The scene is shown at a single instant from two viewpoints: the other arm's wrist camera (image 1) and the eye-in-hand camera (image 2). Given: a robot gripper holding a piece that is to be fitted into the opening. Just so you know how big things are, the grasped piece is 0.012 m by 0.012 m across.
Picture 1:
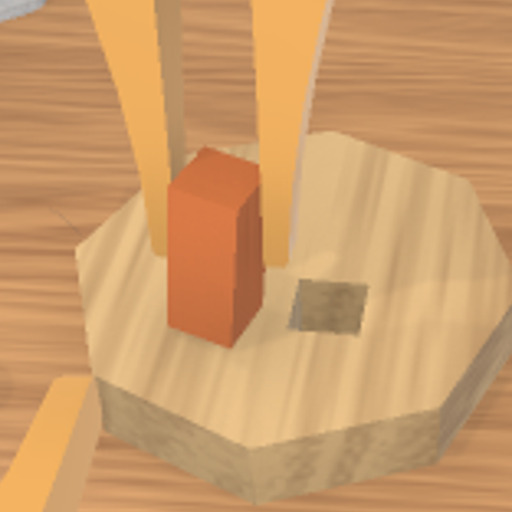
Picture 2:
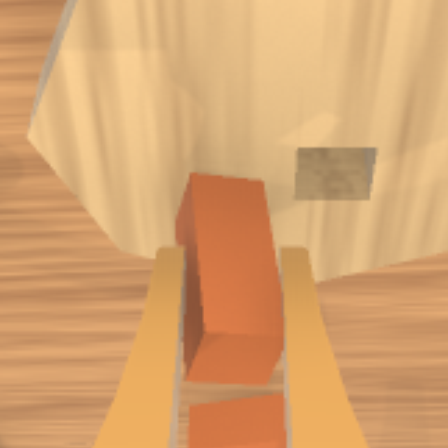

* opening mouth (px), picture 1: (328, 306)
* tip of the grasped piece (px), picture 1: (215, 315)
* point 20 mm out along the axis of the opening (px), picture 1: (325, 221)
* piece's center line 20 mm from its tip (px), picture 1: (218, 226)
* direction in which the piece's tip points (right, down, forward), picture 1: [-0.13, 0.77, 0.62]
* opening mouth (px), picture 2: (334, 174)
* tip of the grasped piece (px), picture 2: (218, 202)
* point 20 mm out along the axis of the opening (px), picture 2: (344, 278)
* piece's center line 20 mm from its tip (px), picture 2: (229, 301)
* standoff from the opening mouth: 1.1 mm
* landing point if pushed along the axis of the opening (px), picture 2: (218, 196)
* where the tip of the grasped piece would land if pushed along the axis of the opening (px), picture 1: (216, 319)

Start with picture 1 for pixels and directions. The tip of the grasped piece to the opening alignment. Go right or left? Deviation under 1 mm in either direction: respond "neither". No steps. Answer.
right

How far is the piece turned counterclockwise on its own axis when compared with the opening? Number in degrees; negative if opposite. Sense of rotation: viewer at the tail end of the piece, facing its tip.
-15

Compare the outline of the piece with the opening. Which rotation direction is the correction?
Counterclockwise

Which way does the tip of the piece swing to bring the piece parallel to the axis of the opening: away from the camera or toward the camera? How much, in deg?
1° away

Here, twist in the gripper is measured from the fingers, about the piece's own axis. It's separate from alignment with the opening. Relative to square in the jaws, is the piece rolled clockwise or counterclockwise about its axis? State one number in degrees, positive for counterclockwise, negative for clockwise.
-15

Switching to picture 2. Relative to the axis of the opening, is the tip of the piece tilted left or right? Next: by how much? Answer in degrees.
6° left

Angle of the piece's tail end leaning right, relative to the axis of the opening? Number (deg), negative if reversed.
6
